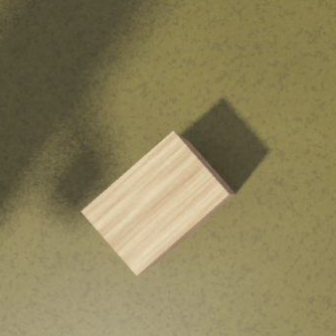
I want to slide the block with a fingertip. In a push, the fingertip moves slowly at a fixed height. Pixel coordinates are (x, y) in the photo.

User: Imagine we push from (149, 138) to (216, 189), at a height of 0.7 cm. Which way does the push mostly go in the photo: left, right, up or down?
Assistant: right

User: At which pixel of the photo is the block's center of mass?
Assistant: (165, 202)

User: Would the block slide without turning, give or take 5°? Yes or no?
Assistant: No
